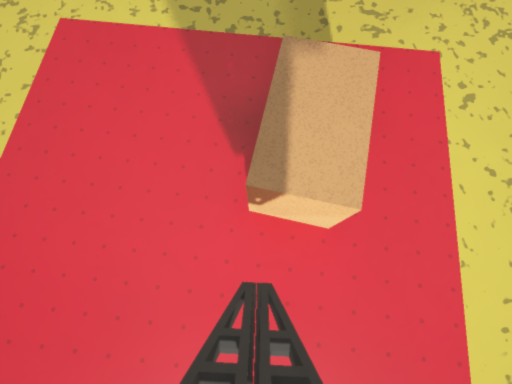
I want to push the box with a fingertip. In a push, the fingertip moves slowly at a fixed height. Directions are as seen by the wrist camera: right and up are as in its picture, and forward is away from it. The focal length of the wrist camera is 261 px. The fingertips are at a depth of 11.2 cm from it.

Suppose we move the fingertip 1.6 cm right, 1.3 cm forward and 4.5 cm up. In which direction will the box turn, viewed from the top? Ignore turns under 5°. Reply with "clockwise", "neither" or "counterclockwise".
neither

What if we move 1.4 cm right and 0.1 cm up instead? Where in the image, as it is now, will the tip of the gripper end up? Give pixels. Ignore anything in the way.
[289, 284]

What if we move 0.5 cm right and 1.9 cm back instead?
[272, 306]

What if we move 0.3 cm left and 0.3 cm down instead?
[249, 293]
